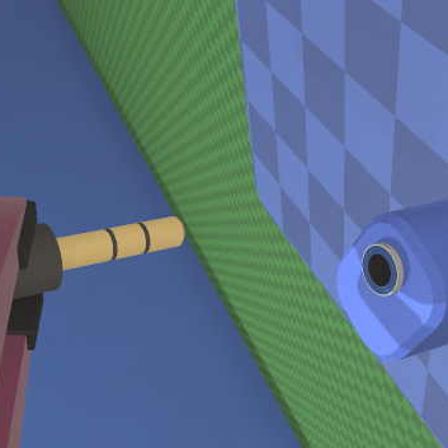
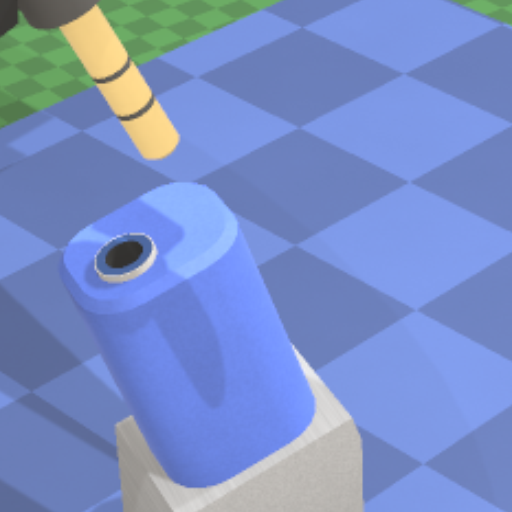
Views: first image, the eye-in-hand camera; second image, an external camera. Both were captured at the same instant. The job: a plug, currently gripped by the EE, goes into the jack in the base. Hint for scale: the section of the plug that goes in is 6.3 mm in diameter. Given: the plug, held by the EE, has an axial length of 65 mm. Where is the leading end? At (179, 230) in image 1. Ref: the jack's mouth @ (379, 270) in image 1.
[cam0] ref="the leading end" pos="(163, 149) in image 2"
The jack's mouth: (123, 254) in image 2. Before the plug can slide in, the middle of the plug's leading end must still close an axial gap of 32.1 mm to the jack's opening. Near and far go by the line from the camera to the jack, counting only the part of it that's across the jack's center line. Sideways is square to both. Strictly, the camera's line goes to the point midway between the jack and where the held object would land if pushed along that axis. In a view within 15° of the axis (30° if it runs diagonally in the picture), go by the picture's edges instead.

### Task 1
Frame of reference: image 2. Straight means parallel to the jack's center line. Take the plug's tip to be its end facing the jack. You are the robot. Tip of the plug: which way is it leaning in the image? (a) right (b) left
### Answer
a

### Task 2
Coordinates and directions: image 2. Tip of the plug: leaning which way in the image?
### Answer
Right

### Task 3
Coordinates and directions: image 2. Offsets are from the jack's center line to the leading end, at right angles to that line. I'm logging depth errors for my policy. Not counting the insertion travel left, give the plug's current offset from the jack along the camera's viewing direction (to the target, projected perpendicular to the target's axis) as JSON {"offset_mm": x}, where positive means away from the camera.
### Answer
{"offset_mm": -23.0}

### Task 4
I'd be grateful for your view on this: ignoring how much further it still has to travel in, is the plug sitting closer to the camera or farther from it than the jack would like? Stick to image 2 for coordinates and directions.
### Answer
closer

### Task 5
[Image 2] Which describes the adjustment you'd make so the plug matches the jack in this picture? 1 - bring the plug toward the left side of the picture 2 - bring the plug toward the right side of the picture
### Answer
1
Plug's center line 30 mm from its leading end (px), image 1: (48, 256)
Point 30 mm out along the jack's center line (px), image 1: (251, 303)
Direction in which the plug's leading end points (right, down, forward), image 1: [0.87, -0.21, 0.45]
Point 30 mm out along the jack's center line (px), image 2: (57, 118)
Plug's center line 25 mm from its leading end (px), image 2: (84, 25)
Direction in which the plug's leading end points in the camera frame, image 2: [0.37, 0.69, 0.62]
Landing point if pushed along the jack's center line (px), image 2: (231, 299)
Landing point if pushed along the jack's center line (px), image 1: (306, 203)

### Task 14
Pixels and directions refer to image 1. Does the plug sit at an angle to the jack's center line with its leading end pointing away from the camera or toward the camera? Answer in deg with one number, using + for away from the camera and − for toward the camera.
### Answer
7

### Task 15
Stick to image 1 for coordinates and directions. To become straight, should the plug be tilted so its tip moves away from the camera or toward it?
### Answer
It should be tilted so its tip moves toward the camera.
